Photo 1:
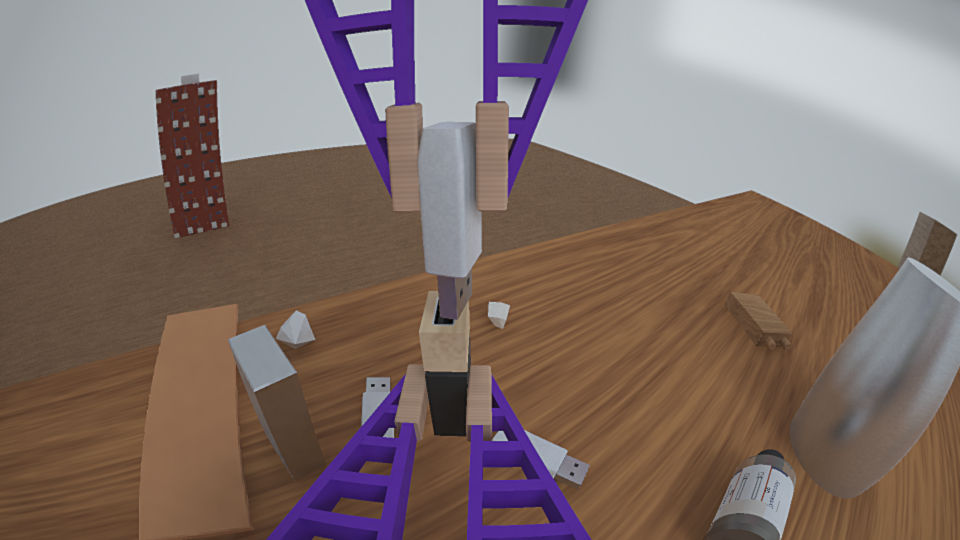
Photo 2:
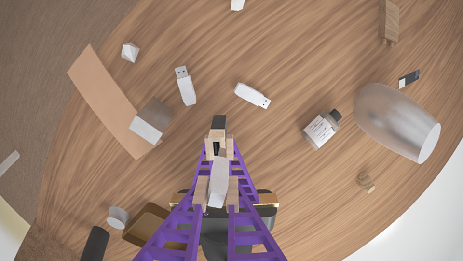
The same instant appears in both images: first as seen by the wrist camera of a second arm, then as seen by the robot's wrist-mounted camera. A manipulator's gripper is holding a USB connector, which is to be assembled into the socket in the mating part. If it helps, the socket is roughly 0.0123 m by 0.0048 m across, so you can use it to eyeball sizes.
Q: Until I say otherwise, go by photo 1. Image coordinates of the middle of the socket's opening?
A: (445, 310)

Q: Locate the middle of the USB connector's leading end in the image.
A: (456, 305)

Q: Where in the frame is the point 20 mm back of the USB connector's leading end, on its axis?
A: (453, 230)

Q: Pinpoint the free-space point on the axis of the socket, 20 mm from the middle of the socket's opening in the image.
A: (440, 239)

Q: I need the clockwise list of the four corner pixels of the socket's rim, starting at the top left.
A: (438, 297), (456, 297), (453, 324), (433, 324)

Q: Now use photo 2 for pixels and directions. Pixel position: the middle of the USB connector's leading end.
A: (221, 154)

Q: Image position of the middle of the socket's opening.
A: (216, 148)

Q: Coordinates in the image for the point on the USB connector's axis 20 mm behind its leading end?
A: (219, 172)

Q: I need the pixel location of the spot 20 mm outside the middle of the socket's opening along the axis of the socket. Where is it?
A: (214, 165)

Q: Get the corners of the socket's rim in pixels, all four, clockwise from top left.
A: (212, 141), (219, 141), (220, 155), (214, 155)

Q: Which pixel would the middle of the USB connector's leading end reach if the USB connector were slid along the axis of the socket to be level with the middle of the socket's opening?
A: (221, 152)

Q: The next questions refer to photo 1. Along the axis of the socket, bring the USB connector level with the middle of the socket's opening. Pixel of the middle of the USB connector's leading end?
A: (457, 316)

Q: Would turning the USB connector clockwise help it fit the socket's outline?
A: No.

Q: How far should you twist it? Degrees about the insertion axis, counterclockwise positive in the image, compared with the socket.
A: +15

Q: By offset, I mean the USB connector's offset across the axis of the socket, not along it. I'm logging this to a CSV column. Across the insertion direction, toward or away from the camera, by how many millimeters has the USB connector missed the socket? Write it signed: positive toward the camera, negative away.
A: 3.1

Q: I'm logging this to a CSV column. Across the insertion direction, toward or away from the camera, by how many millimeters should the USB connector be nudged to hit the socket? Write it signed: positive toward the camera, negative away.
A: -3.1

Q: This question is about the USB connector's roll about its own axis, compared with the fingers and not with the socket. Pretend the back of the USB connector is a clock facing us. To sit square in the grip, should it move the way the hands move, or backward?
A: It should move backward, 15°.

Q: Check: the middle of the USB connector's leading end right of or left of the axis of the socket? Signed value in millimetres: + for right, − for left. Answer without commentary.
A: 3.0

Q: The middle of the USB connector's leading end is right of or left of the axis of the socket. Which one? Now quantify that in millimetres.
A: 3.0 mm right

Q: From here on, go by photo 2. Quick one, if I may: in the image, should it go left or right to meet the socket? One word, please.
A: left
